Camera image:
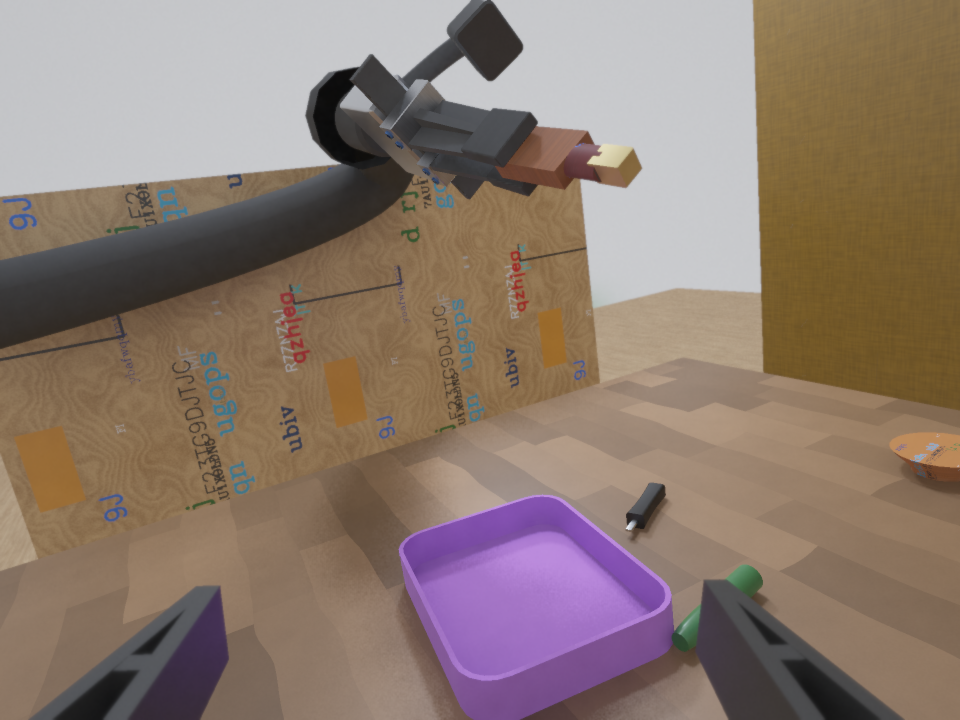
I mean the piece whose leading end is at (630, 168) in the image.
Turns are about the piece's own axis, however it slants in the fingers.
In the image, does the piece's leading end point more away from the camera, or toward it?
Toward

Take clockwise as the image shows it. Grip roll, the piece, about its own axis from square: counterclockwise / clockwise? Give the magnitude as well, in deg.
Clockwise, 6°

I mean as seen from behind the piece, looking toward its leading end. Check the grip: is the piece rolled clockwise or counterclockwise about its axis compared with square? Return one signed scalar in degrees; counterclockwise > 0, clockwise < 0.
6
